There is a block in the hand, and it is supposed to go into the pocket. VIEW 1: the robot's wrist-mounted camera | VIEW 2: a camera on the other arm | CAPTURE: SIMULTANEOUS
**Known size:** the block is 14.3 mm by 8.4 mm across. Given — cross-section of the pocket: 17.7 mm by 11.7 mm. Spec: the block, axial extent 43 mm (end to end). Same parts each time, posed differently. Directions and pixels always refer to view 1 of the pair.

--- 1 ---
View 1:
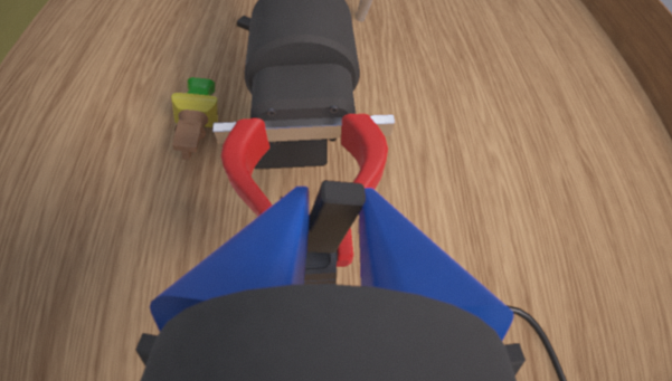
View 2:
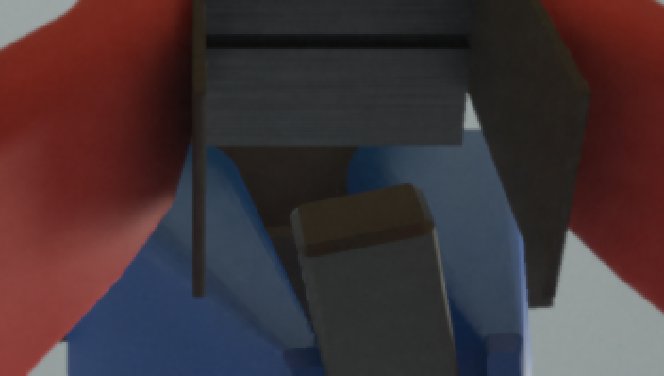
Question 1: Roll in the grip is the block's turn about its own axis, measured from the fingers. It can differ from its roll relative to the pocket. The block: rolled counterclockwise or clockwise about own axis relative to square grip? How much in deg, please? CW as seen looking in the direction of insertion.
4° counterclockwise
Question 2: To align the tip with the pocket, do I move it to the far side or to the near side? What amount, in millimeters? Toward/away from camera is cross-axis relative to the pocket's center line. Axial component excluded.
0.7 mm to the far side
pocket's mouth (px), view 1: x=308, y=255
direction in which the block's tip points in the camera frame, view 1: [-0.24, 0.60, 0.76]

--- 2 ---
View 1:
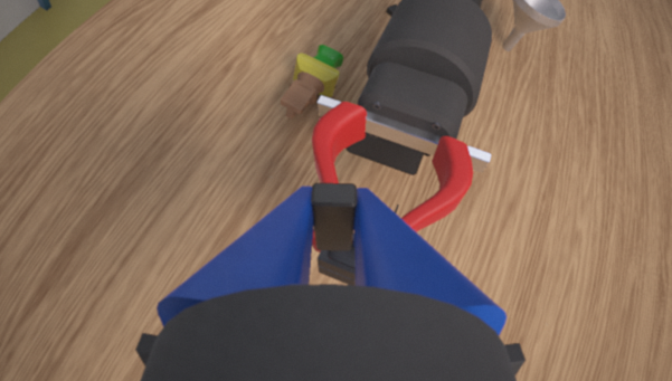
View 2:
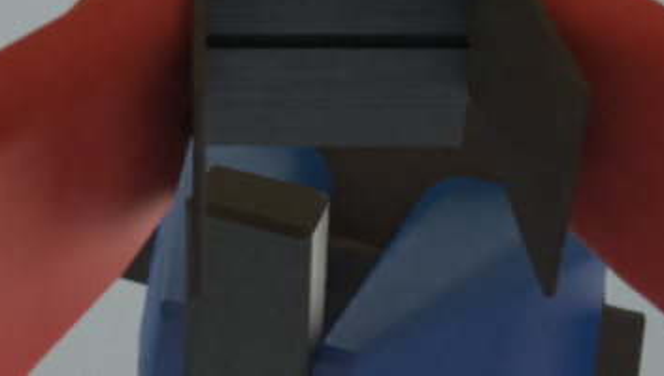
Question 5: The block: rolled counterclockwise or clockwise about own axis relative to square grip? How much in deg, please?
0°
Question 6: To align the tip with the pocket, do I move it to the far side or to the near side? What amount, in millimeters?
1.2 mm to the far side
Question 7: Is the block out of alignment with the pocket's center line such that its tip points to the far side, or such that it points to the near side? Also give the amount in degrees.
0°
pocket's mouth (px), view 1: x=349, y=251
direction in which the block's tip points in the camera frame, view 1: [-0.02, 0.58, 0.82]

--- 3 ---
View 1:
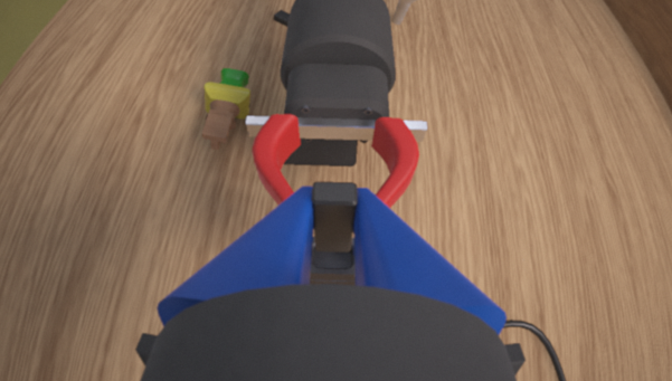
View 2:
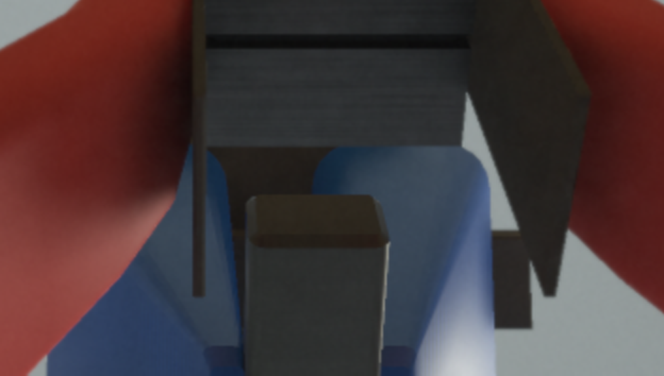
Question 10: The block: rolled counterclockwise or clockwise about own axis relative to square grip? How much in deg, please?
0°
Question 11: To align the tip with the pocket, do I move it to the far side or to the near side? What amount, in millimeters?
0.0 mm
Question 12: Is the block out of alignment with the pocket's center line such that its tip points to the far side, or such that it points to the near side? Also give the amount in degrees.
0°
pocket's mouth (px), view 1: x=332, y=255
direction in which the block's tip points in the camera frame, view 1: [-0.03, 0.60, 0.80]

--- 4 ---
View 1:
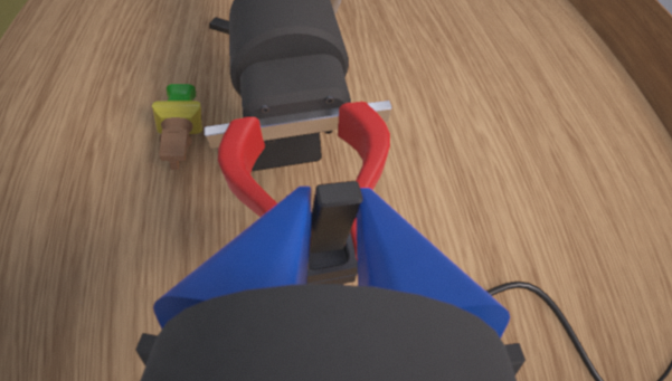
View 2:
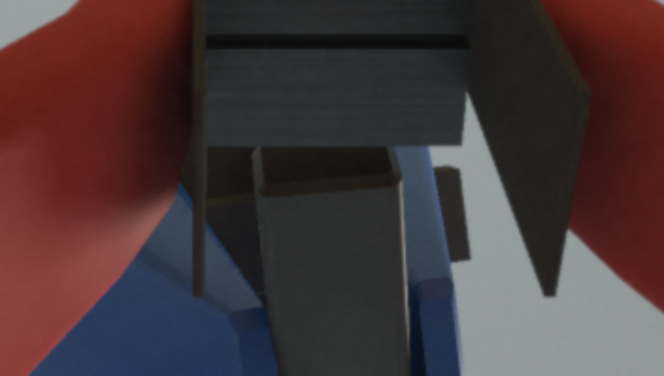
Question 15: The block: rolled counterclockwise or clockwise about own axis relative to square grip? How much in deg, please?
13° counterclockwise
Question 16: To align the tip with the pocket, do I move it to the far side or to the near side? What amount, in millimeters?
2.3 mm to the near side
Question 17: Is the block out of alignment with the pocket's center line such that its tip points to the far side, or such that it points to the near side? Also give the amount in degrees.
0°
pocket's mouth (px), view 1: x=326, y=252
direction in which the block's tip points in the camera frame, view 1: [-0.14, 0.59, 0.80]
